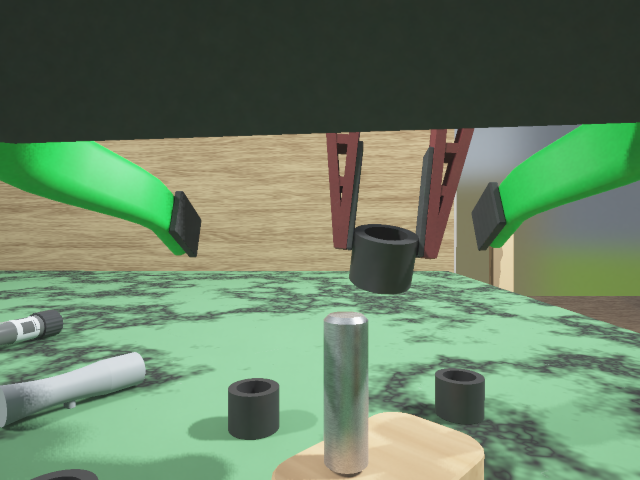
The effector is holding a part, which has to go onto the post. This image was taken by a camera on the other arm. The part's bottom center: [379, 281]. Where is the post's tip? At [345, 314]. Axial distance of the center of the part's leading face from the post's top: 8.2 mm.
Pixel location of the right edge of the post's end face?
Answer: [363, 314]

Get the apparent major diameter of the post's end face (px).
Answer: 34 px

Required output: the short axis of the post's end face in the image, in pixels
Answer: 7 px

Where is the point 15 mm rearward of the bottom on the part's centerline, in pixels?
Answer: [385, 239]

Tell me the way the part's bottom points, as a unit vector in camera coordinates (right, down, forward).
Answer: [-0.08, 0.94, 0.32]

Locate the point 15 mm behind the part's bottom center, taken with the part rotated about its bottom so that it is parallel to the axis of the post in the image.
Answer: [379, 236]

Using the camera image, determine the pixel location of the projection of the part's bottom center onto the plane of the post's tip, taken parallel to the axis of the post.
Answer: [379, 305]

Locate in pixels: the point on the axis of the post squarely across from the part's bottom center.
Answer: [345, 287]

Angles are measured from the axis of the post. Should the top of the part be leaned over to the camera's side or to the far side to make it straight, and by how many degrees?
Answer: To the far side, 17 degrees.

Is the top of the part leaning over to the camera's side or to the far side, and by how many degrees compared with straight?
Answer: To the camera's side, 17 degrees.

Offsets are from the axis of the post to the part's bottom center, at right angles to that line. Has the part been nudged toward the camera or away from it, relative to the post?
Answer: Away from it

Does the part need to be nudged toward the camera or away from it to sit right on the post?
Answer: Toward it

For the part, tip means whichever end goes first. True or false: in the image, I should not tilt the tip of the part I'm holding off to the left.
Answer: True

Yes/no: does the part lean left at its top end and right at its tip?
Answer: no
